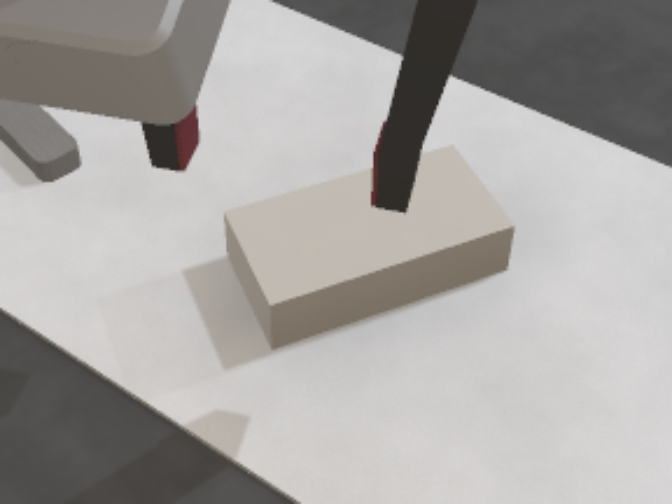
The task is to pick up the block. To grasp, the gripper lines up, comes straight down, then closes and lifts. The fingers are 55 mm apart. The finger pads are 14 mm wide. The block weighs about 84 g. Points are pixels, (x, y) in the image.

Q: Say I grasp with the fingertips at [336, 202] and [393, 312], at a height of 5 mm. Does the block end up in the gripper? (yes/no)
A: yes
